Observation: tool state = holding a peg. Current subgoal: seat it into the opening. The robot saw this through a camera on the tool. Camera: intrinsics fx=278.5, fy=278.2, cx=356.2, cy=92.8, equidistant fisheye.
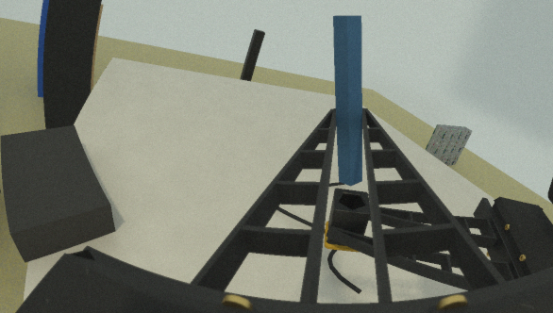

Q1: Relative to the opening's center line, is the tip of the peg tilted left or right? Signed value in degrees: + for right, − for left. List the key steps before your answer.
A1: Tip at (350, 179)
50 mm back along its center line: (348, 101)
If it were straight, that would be at (367, 102)
The difference has a component of 18.0 px left
At about 1.84 px/mm, that's 18.0 / 1.84 = 9.8 mm
Its tail end leans asin(9.8 / 50) = 11° that way, so its tip points right
=> 11
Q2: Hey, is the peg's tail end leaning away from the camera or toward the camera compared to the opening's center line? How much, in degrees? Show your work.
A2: If it were straight, the peg would be seen about 58° from end-on
It's seen about 56° from end-on
Its tail end leans 58 - 56 = 2° toward the camera, so its tip points away from the camera
=> Toward, 2°
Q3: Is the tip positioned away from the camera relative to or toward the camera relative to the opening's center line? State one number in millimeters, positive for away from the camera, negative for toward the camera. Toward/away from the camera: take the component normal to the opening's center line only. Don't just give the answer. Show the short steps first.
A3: Tip at (350, 179), opening at (352, 200)
Gap along the axis ≈ 8.0 mm
Pushed straight in, it lands at (348, 189)
Its miss has a component of 9.4 px away from the camera
Scale that way ≈ 0.93 px/mm
Offset = 9.4 / 0.93 = 10.1 mm
=> 10.1
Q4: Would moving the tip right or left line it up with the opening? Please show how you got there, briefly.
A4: Tip at (350, 179), opening at (352, 200)
Gap along the axis ≈ 8.0 mm
Pushed straight in, it lands at (348, 189)
Its miss has a component of 6.0 px left
Scale that way ≈ 1.65 px/mm
Offset = 6.0 / 1.65 = 3.6 mm
=> Right
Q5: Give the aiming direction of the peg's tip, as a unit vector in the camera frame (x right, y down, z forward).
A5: [0.01, 0.96, 0.28]
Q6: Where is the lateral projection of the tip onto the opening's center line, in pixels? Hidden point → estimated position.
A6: (354, 189)
